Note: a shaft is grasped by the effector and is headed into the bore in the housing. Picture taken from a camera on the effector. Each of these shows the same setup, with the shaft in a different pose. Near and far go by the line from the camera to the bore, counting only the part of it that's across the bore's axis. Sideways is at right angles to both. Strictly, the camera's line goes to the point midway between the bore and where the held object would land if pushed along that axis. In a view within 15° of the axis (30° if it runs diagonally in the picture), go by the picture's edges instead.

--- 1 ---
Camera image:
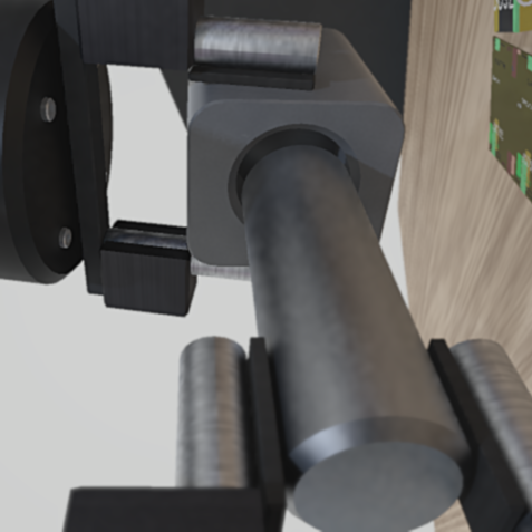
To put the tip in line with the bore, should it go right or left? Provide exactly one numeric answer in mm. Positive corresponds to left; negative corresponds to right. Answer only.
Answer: 0.0
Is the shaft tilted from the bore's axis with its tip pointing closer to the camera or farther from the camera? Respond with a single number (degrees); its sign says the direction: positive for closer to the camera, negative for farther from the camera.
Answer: 0.0
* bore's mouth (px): (293, 186)
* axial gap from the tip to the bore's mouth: 2.4 mm

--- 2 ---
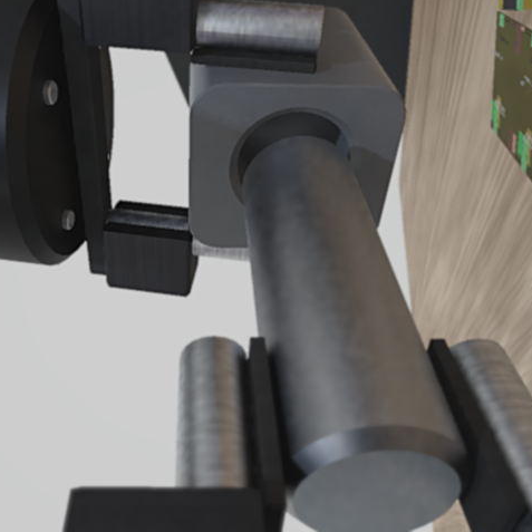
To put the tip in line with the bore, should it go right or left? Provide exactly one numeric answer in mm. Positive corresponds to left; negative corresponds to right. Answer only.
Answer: -0.3
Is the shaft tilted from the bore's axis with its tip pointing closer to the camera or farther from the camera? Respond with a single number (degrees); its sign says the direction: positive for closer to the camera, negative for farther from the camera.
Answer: 0.0
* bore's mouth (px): (294, 169)
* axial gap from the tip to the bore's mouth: 5.7 mm

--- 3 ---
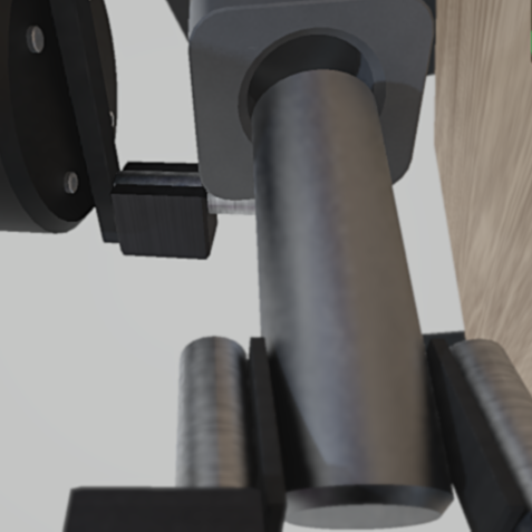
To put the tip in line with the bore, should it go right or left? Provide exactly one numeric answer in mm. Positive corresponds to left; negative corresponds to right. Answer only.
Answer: -0.4
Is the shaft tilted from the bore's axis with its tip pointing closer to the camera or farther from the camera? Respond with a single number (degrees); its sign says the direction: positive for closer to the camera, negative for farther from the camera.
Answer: 16.5
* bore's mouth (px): (311, 102)
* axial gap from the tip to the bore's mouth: 4.6 mm

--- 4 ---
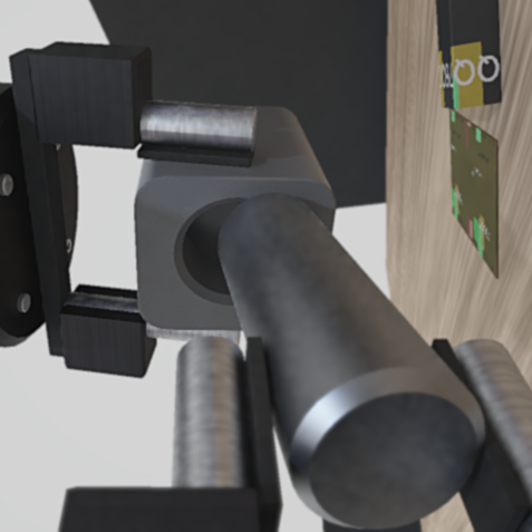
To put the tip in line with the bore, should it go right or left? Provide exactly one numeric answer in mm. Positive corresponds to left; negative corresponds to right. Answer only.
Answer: 8.2
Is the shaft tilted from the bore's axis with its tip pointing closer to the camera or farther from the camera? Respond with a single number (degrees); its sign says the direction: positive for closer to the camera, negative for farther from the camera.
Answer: -6.9
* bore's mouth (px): (235, 254)
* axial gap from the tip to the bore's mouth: 2.7 mm

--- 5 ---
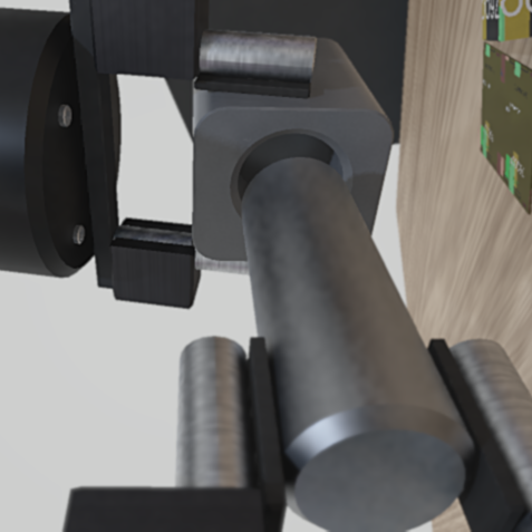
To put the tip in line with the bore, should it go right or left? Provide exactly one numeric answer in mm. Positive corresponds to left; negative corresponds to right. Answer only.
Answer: -0.4
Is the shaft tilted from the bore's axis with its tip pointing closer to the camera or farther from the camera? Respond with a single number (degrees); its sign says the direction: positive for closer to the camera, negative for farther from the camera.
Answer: -3.3
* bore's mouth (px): (291, 186)
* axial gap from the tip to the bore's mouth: 12.5 mm

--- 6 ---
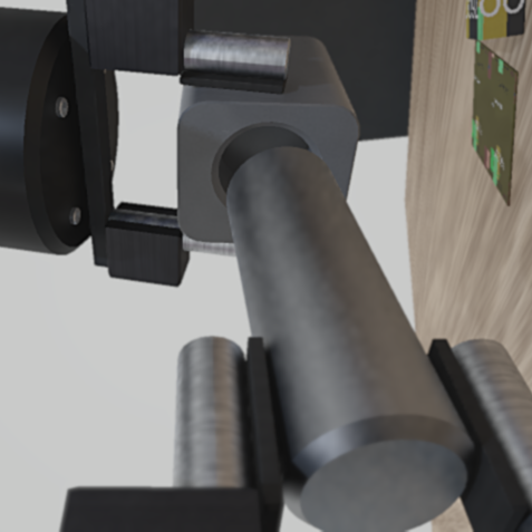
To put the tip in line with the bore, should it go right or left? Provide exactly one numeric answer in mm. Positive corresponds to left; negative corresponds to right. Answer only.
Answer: 2.4
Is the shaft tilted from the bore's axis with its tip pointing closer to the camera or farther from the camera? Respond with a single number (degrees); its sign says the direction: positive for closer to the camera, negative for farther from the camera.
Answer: -0.4
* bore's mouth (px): (266, 174)
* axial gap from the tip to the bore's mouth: 26.7 mm

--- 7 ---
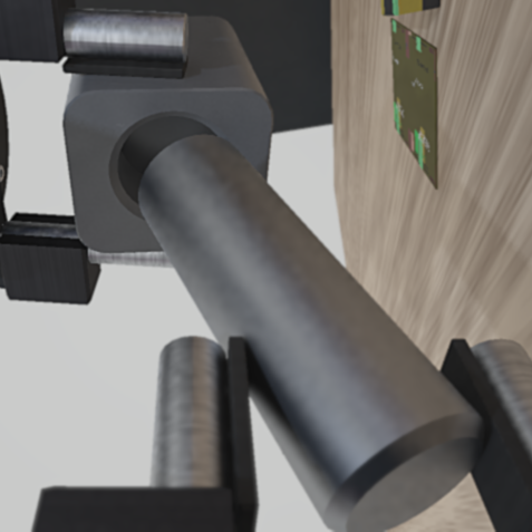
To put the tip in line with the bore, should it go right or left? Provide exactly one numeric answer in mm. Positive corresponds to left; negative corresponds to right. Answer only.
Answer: 3.3
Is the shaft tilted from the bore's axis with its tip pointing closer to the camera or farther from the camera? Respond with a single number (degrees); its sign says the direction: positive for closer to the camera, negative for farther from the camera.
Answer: 6.0
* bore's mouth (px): (173, 171)
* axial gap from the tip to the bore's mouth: 13.3 mm
